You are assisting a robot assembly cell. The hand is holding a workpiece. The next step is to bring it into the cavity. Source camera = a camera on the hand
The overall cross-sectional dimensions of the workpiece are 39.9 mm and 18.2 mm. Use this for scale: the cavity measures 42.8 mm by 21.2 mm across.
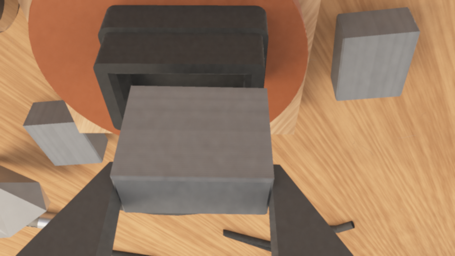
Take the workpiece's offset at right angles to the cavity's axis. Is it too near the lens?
Yes
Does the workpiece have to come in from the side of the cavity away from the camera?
No
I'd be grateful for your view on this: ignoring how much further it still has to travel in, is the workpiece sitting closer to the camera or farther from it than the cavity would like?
closer
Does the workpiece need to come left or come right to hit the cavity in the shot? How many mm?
Left, 5.9 mm
